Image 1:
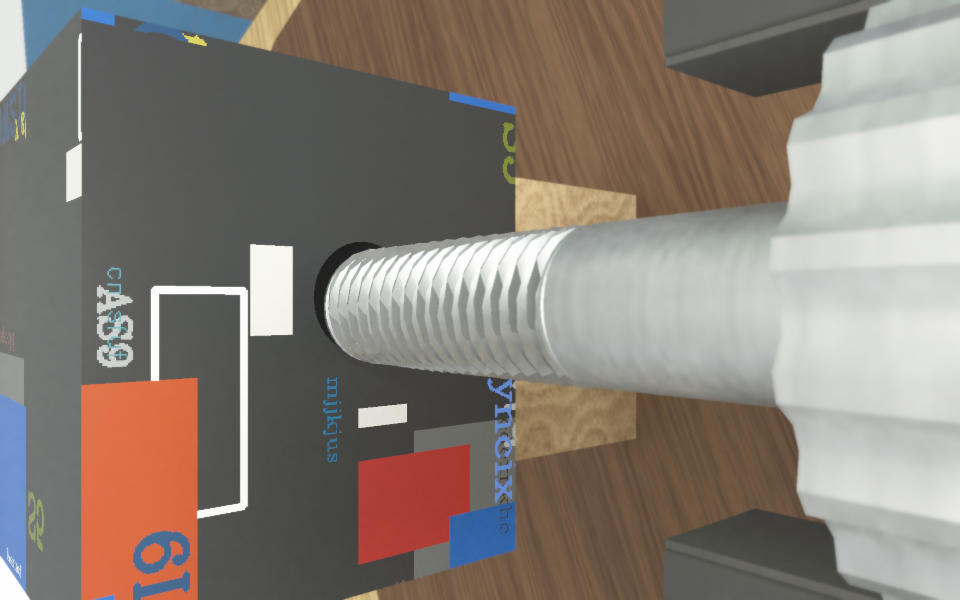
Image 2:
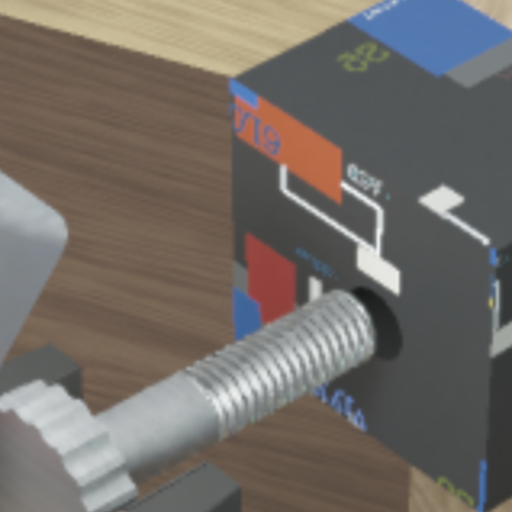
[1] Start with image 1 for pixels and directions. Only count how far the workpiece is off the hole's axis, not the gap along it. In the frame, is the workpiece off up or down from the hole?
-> down

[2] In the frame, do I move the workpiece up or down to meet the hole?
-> up

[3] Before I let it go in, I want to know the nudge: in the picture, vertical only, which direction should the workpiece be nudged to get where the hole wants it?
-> Up

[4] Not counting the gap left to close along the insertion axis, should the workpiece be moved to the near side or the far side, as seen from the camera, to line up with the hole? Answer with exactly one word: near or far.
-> far

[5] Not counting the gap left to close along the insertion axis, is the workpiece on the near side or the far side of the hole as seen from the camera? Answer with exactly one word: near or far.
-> near

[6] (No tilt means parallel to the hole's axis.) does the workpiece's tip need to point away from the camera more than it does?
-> no

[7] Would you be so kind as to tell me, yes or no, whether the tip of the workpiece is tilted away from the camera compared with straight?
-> Yes

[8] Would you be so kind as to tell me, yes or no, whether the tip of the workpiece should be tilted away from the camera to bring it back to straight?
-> No
